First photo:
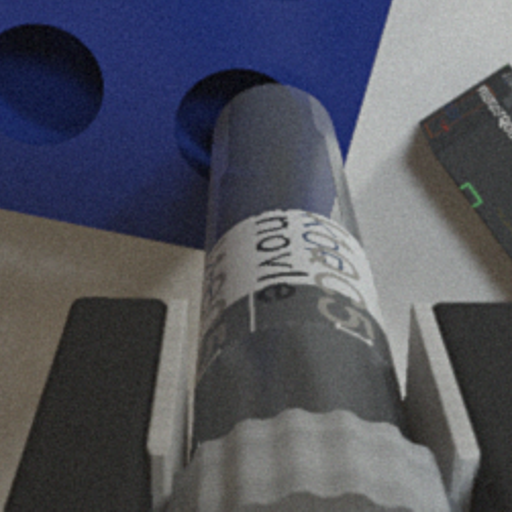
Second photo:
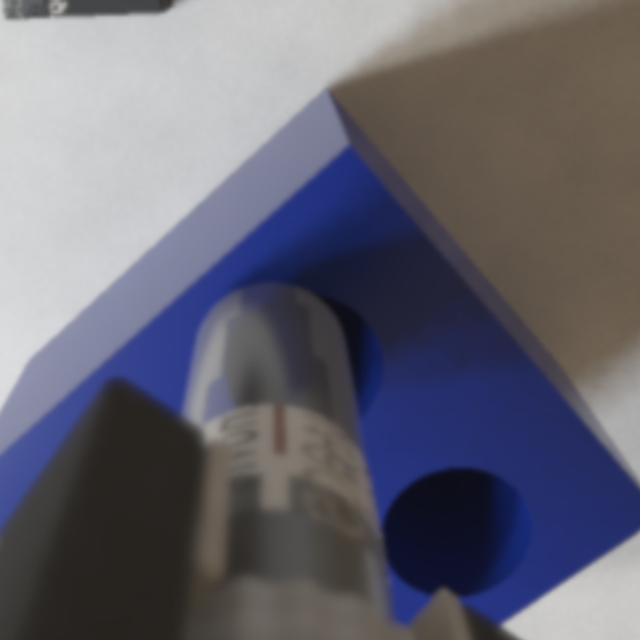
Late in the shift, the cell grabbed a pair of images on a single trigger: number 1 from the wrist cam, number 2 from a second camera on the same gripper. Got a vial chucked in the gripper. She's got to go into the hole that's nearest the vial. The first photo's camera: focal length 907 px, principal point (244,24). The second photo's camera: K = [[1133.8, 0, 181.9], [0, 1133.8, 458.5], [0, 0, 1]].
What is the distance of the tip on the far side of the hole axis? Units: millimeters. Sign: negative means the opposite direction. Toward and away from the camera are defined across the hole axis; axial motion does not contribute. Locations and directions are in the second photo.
-4.4
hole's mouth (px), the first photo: (238,128)
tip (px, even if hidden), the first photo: (273,139)
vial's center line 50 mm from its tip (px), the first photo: (287,289)
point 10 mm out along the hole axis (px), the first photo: (237,150)
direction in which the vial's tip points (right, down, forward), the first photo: [0.00, -0.28, 0.96]
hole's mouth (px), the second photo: (303,370)
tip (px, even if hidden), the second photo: (269,353)
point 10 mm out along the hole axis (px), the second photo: (305,393)
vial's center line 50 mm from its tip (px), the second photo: (269,501)
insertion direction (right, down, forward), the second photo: [0.07, -0.41, 0.91]
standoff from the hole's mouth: 4.2 mm
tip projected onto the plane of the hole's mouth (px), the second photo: (269,344)
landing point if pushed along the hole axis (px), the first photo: (273,130)
